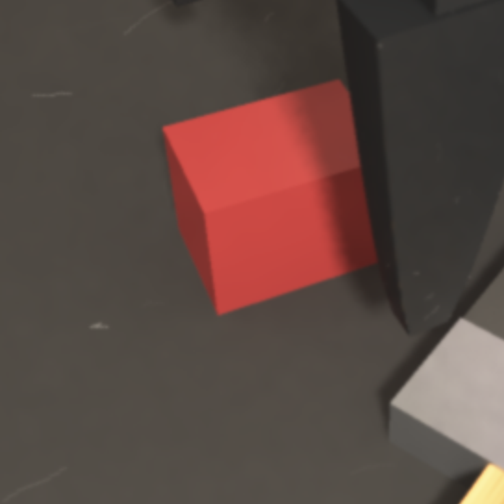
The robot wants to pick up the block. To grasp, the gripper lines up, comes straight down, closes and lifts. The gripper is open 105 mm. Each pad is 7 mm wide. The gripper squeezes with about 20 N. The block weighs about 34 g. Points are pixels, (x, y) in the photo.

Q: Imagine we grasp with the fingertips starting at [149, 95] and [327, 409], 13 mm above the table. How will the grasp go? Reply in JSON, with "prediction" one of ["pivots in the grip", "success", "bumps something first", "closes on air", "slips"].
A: {"prediction": "success"}
